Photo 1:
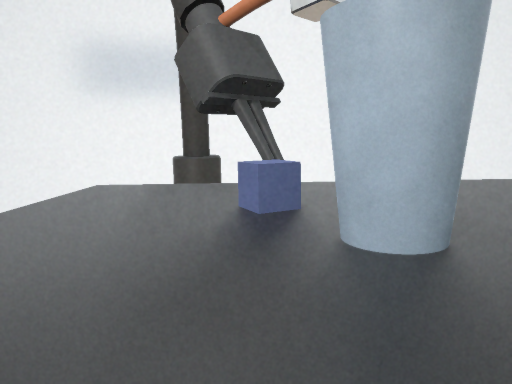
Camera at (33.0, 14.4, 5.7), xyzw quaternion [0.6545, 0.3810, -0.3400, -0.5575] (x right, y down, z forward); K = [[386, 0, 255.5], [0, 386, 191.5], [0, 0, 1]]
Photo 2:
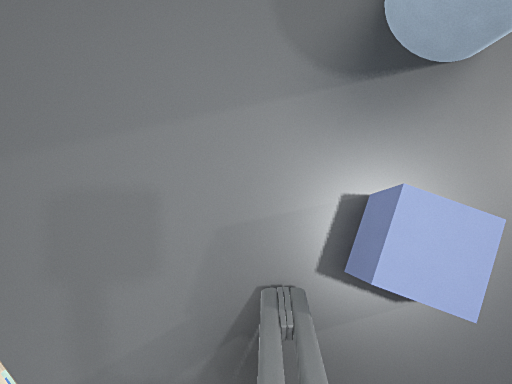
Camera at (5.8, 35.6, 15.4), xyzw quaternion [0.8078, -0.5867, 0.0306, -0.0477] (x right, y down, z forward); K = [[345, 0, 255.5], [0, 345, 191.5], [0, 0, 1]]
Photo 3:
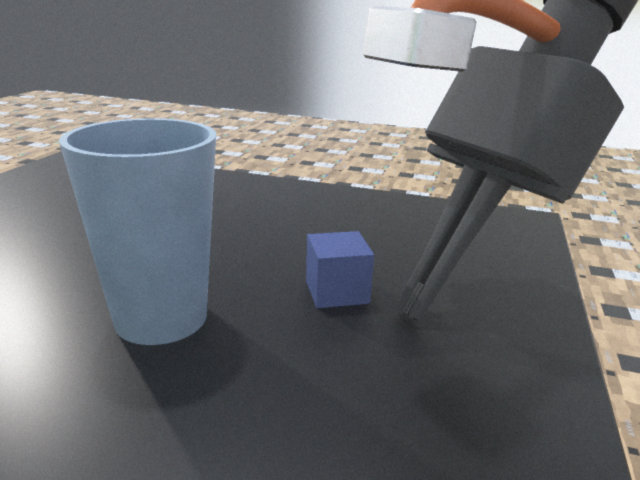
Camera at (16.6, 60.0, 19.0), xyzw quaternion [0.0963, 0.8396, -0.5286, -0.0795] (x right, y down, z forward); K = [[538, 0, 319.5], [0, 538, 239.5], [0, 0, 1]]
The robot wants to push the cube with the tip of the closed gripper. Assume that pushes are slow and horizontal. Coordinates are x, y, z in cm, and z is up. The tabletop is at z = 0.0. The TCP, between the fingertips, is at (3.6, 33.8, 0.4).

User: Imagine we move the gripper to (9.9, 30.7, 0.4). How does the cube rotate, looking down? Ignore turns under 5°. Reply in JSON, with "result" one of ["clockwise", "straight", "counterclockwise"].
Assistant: {"result": "clockwise"}
